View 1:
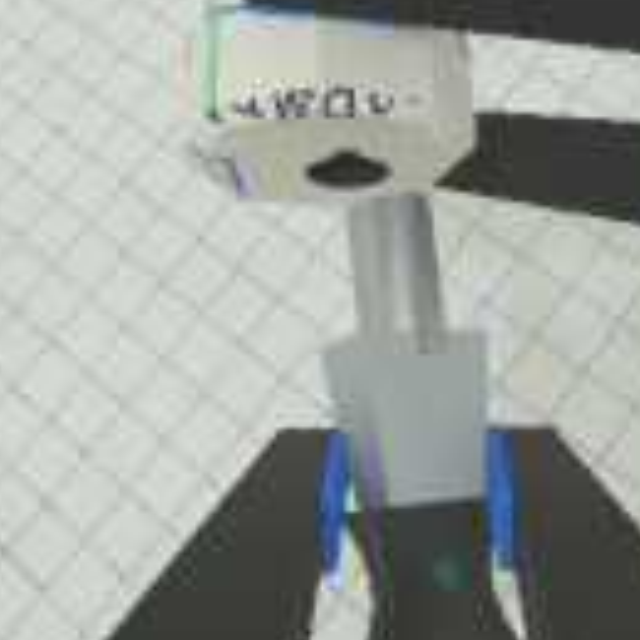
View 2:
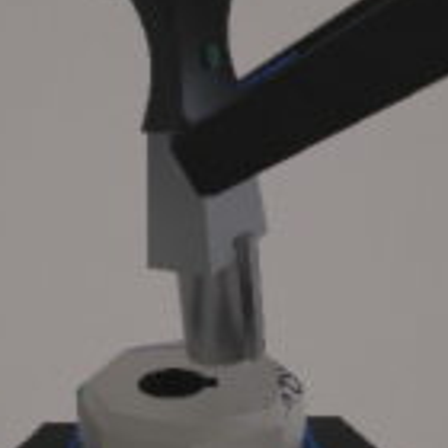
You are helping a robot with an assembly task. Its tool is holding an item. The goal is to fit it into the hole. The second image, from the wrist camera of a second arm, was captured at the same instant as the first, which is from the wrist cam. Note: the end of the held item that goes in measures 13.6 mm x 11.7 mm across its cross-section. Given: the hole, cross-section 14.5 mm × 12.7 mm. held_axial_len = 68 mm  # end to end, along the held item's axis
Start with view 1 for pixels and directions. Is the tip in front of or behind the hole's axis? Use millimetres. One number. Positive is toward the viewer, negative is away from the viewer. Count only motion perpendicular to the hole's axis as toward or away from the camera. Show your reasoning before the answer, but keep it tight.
View 1: tip at [388, 206], hole at [348, 173]
View 2: tip at [220, 350], hole at [172, 382]
Let g be the gap along the axis, d the offset away from view 1's camera, and s the offset to the right in view 1
s ≈ 5.5 mm
In view 1 it looks 4.6 mm out along the axis: 0.93 g + 0.37 d - 0.01 s = 4.6
In view 2 it looks 8.3 mm across the axis (right is positive): -1.0 d - 0.05 s = 8.3
Solving: g = 8.4 mm, d = -8.6 mm
Answer: +8.6

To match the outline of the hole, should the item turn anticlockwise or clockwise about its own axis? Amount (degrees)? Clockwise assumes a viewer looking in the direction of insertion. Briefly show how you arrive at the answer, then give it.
Across its tip, its midline runs from [352, 204] to [422, 208]
Matched to the hole, that would run from [347, 211] to [428, 201]
So it's rolled about 31° clockwise
Answer: 31° anticlockwise

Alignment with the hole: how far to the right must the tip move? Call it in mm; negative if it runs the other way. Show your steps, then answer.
Tip at [388, 206], hole at [348, 173]
Gap along the axis ≈ 8.5 mm
Pushed straight in, it lands at [386, 149]
Its miss has a component of 38.7 px to the right
Scale that way ≈ 7.03 px/mm
Offset = 38.7 / 7.03 = 5.5 mm
Answer: -5.5

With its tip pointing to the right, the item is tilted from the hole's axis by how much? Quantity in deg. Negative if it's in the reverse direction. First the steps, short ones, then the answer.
Tip at [388, 206]
50 mm back along its center line: [433, 592]
If it were straight, that would be at [400, 595]
The difference has a component of 34.7 px to the right
At about 8.18 px/mm, that's 34.7 / 8.18 = 4.2 mm
Its rear end leans asin(4.2 / 50) = 5° that way, so its tip points to the left
Answer: -5

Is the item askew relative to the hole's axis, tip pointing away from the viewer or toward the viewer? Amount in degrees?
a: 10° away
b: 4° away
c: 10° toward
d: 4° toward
d

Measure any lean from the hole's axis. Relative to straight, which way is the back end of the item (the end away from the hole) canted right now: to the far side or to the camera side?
Far side
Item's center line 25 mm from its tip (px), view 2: [206, 208]
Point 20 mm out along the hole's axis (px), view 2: [168, 276]
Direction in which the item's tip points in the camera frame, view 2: [0.10, 0.92, 0.38]
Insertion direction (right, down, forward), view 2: [0.02, 0.95, 0.30]
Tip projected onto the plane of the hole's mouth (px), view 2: [220, 396]

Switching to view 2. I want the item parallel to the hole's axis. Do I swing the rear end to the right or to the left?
Right

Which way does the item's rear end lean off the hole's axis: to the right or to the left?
Left
